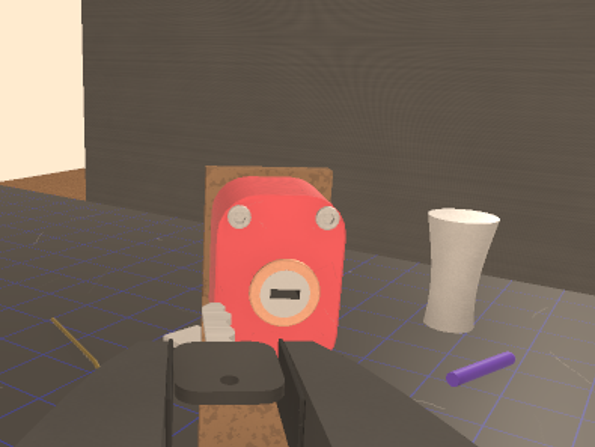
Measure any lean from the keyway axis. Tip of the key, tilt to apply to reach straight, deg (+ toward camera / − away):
-2°

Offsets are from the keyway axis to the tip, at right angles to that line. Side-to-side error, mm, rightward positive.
-18.5 mm

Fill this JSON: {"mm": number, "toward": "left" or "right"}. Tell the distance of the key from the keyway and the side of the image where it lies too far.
{"mm": 18.5, "toward": "left"}
